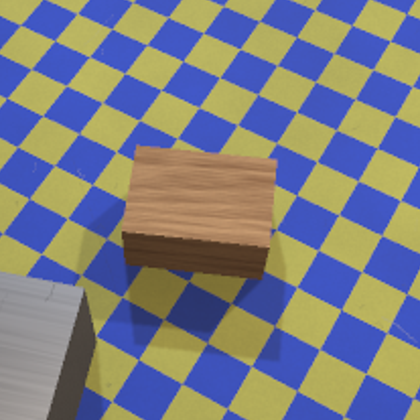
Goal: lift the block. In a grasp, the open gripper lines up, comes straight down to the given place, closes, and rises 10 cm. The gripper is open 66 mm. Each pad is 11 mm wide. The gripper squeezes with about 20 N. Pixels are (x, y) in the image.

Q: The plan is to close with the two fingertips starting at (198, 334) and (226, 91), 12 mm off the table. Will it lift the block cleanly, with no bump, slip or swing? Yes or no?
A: Yes
